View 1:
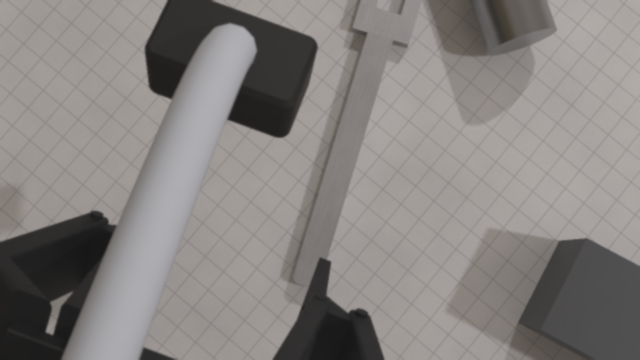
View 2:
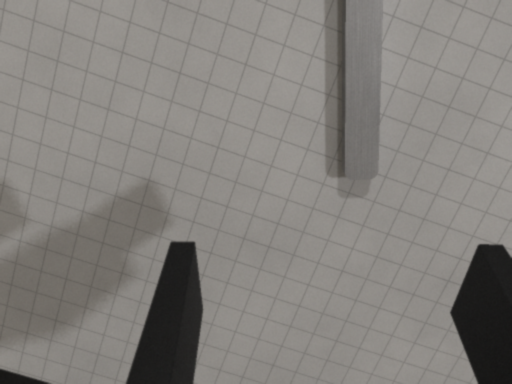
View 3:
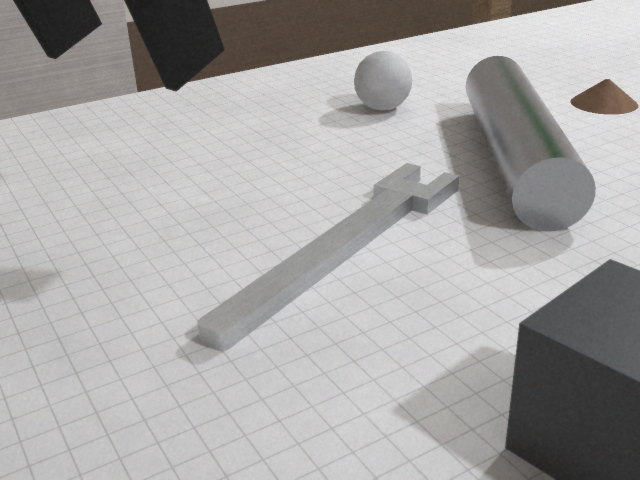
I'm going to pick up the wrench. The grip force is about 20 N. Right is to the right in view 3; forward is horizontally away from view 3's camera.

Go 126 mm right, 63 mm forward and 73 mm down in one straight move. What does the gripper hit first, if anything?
Nothing
